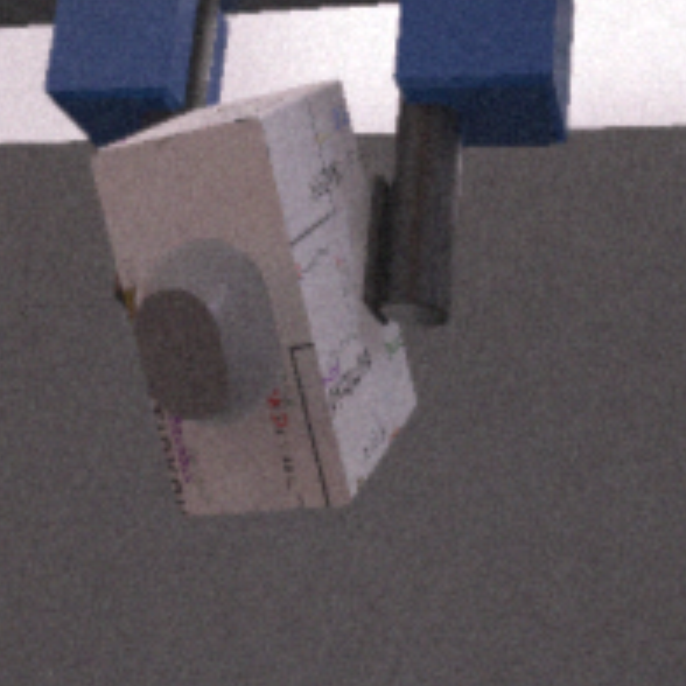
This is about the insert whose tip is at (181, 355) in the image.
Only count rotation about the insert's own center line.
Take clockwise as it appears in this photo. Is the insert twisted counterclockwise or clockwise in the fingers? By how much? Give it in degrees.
Counterclockwise, 11°
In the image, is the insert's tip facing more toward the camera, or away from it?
Toward
